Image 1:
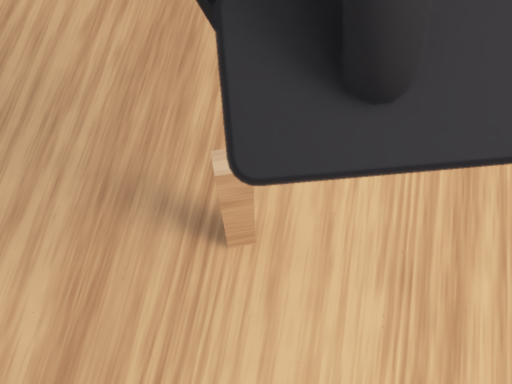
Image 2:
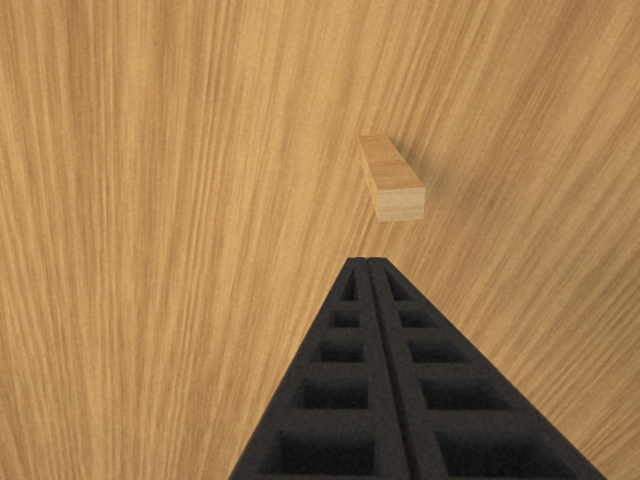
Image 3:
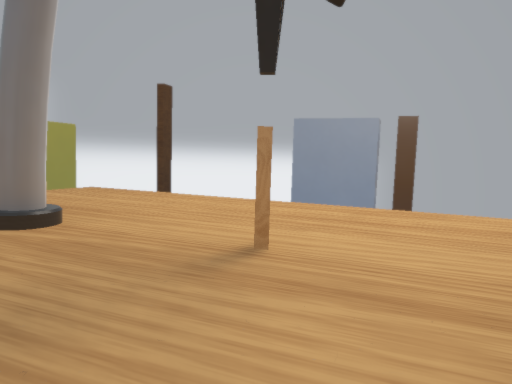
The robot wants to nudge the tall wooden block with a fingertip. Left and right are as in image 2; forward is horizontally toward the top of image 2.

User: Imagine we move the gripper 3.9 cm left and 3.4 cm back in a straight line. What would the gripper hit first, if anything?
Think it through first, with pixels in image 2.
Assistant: Path of the gripper's tip: (365, 280) to (246, 361)
Height above the table: 17.9 cm to 17.9 cm
Nothing is in the way.
Answer: Nothing
